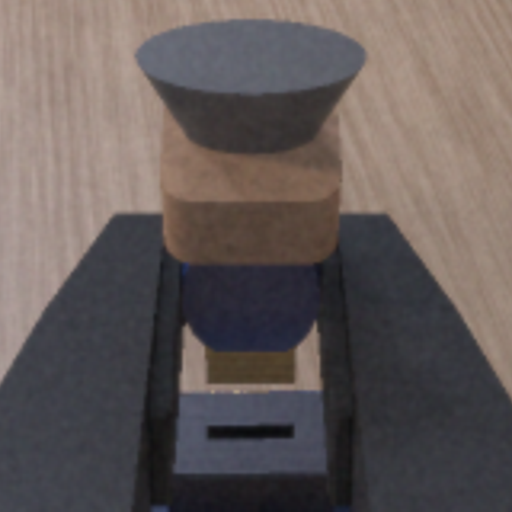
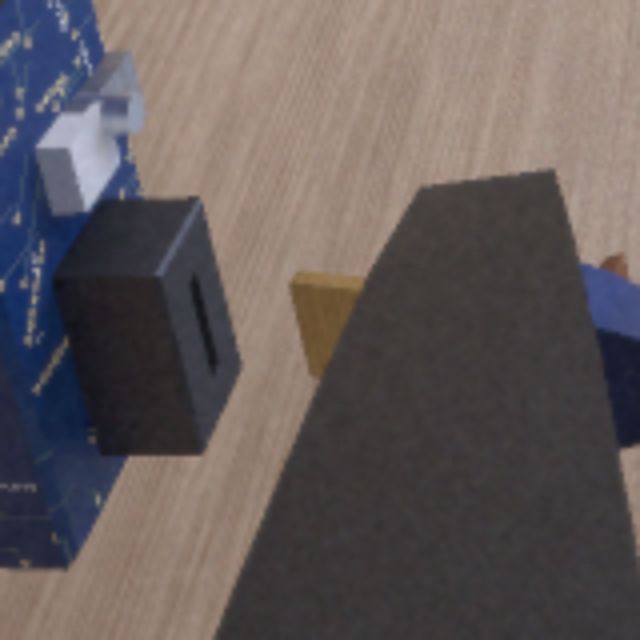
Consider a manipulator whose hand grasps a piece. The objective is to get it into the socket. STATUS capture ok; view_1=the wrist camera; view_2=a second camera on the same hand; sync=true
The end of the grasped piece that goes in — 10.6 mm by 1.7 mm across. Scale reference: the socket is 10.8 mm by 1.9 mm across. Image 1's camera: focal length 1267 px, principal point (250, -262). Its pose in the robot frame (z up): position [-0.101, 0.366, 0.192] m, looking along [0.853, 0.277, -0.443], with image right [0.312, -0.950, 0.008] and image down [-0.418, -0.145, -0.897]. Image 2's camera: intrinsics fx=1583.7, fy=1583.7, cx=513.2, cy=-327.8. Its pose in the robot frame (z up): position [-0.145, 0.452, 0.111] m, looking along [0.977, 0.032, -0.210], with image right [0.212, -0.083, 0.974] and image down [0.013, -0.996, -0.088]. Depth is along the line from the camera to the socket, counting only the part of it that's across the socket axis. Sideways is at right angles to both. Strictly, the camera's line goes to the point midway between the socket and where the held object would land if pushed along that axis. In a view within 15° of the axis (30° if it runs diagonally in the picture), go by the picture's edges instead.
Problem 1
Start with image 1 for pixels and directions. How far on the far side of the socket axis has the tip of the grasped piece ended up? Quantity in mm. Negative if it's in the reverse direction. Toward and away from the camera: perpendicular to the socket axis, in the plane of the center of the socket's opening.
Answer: 0
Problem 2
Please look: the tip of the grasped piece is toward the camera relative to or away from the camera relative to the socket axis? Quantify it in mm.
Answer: 0 mm
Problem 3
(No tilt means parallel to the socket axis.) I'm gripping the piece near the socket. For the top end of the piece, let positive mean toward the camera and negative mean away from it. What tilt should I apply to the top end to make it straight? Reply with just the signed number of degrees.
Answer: -10
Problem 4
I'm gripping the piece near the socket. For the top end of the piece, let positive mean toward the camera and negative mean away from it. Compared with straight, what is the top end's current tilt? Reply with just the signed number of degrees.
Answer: 10
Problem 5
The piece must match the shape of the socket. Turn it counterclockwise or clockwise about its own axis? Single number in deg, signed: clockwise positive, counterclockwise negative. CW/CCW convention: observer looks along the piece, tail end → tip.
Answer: -1
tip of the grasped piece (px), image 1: (250, 377)
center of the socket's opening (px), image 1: (250, 432)
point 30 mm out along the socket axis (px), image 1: (252, 258)
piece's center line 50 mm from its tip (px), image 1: (250, 114)
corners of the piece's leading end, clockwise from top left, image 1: (209, 371), (292, 371), (293, 384), (208, 384)
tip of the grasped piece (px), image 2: (302, 324)
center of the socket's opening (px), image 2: (204, 324)
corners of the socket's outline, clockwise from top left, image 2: (195, 270), (219, 364), (212, 378), (188, 284)
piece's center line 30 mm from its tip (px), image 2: (608, 361)
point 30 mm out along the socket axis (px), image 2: (512, 324)
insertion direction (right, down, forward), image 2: [-0.97, 0.09, 0.21]
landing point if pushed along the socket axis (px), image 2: (204, 324)
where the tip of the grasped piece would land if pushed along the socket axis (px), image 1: (250, 431)
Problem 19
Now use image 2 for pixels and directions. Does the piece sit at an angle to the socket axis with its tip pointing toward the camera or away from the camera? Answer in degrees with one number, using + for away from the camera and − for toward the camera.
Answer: 8
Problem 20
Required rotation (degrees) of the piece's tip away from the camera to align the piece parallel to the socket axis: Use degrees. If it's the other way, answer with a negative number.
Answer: -8
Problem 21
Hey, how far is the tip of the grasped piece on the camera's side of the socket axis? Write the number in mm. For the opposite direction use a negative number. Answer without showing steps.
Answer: 0
